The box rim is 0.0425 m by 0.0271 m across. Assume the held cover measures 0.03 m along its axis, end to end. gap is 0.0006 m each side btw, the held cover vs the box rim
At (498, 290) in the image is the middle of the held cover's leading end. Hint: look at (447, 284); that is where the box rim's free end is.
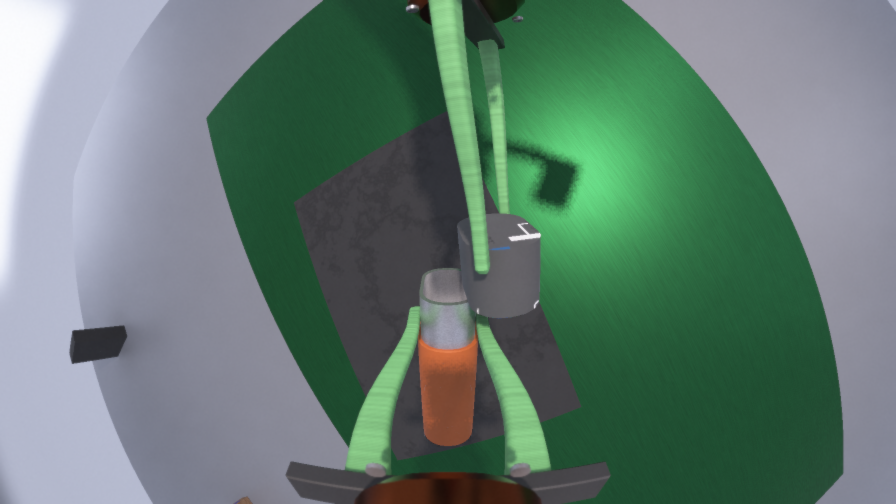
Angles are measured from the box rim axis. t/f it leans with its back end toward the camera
true
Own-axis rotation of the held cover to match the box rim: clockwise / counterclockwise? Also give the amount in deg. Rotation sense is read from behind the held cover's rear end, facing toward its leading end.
Clockwise, 6 deg
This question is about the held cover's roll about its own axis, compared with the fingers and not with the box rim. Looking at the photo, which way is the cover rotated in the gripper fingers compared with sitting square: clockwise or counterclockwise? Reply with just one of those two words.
counterclockwise
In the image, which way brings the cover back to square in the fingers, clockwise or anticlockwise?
clockwise
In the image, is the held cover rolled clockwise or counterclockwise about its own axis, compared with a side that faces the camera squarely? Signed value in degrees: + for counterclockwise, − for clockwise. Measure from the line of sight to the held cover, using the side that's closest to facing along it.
13
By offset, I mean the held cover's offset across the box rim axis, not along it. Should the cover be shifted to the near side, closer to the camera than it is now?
No
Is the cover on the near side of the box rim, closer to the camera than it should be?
Yes
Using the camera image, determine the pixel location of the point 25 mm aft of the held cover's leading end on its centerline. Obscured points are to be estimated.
(496, 239)
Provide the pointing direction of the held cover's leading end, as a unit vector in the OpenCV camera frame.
[0.10, 0.92, 0.38]
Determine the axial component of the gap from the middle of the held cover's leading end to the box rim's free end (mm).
3.3 mm
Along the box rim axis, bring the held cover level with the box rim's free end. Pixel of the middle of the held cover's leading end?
(498, 296)
